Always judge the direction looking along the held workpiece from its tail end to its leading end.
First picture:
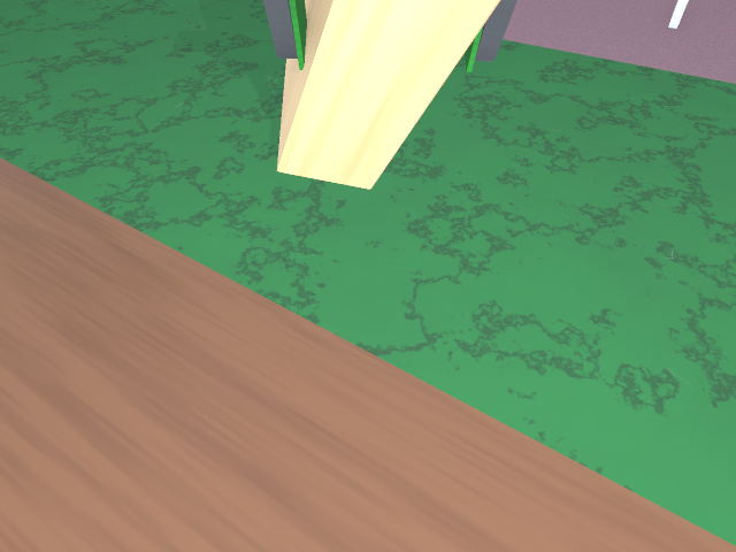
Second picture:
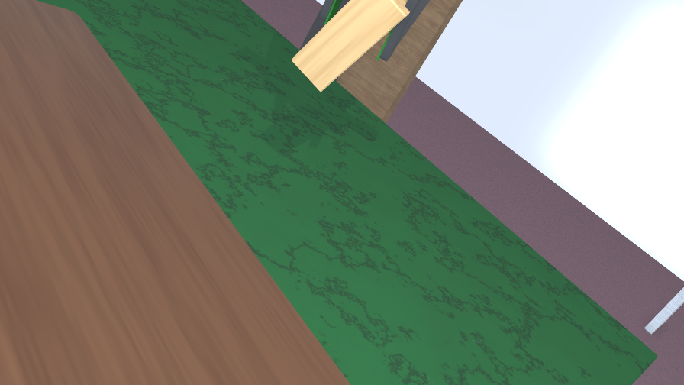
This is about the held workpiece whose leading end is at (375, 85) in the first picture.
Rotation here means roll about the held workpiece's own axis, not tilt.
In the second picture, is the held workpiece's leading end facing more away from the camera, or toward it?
Toward
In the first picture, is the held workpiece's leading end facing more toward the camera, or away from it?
Toward
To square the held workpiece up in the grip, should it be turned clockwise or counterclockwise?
Clockwise
